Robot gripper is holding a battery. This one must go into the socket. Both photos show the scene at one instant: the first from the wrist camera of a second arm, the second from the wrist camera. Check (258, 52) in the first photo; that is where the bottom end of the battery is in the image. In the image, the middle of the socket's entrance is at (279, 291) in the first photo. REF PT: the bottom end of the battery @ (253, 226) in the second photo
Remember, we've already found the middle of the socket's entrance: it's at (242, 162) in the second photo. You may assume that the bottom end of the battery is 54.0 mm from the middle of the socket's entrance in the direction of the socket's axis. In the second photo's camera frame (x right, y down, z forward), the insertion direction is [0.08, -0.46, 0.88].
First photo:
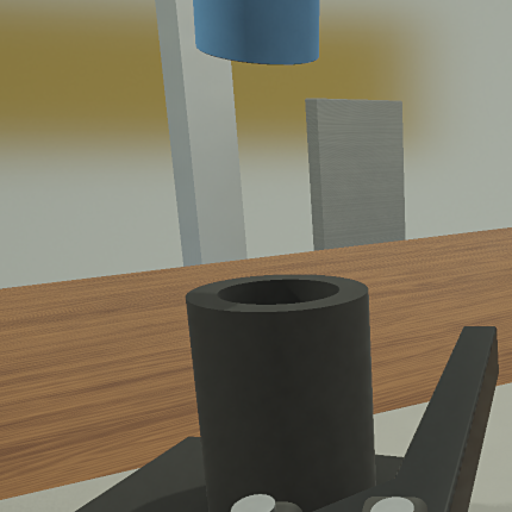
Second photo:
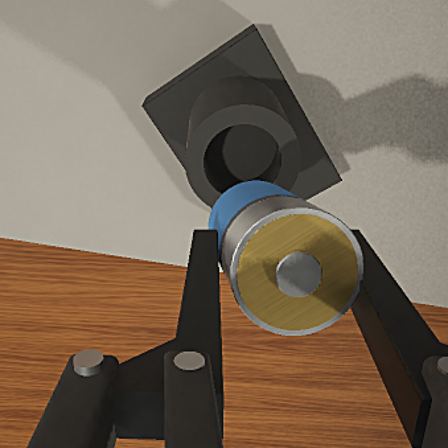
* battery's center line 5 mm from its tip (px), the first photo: (258, 28)
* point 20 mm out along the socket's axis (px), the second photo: (245, 181)
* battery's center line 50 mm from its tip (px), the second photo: (297, 273)
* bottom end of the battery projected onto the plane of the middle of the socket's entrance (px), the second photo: (243, 164)
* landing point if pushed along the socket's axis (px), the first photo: (276, 290)
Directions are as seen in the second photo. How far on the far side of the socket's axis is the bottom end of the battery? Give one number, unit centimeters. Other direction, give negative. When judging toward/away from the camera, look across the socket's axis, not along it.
0.09
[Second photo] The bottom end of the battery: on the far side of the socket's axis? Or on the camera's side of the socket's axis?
far side
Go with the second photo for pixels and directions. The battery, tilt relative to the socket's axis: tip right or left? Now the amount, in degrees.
left, 8 degrees
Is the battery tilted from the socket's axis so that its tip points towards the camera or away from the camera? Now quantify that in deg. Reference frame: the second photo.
away, 13 degrees
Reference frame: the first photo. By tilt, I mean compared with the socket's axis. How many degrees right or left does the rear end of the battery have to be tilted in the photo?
3° left.
